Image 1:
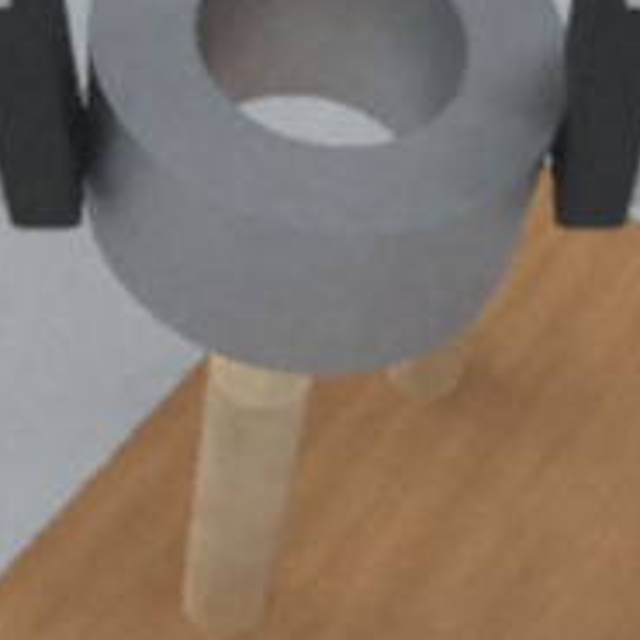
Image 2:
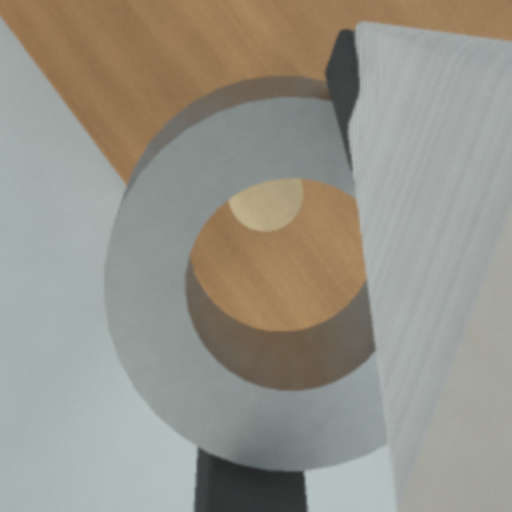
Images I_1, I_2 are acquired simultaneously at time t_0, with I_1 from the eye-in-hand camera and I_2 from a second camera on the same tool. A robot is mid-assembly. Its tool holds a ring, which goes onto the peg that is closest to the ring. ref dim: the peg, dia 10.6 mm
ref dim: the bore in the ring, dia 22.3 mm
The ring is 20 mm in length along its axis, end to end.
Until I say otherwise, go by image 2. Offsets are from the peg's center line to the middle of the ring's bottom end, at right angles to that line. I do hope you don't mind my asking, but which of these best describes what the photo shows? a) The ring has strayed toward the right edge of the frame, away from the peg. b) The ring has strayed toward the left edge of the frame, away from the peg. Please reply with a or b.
a
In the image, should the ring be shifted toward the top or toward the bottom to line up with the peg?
Toward the bottom
